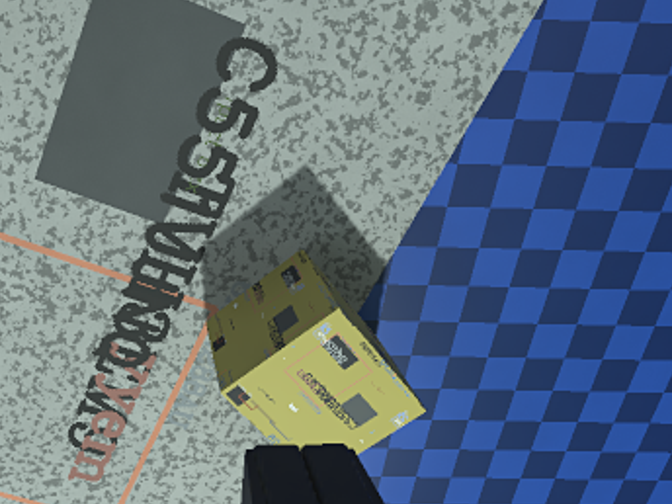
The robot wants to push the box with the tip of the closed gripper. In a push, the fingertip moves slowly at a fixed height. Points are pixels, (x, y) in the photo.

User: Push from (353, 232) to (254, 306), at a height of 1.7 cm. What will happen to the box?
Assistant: It slides, and turns counterclockwise by about 45° (seen from above).
